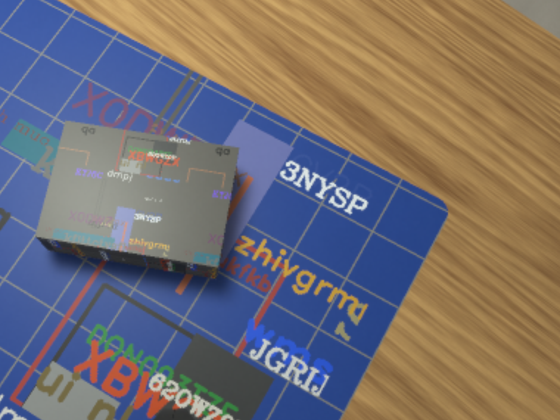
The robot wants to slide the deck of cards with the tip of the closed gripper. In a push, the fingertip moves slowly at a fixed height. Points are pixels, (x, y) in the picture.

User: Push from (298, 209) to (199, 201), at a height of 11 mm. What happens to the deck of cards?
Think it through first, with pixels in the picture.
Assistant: In the picture, it goes mostly left.
The center of mass is at (141, 200).
The push's line passes through the center of mass.
Pushing left, through the center of mass, slides it with almost no turn.
Answer: It slides along with almost no turn.
